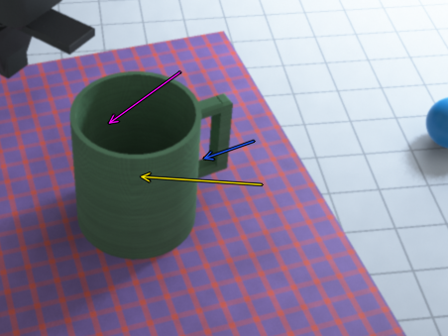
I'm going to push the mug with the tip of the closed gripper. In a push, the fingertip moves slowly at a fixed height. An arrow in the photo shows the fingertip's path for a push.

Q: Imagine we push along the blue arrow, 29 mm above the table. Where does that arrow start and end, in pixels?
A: From (253, 141) to (204, 158)

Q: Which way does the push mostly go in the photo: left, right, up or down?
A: left

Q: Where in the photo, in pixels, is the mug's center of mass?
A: (144, 170)

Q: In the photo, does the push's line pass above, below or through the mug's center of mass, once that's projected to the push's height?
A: Through it

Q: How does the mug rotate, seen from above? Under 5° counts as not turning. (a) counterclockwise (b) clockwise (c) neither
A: c
